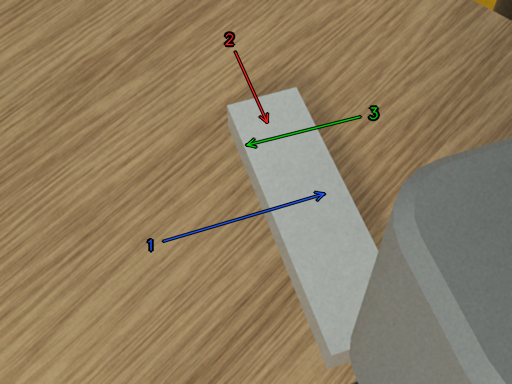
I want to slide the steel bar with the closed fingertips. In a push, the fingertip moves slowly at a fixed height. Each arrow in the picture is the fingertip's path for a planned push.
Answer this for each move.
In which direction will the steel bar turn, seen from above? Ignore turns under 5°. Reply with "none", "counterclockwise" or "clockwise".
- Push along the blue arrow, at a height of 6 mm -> clockwise
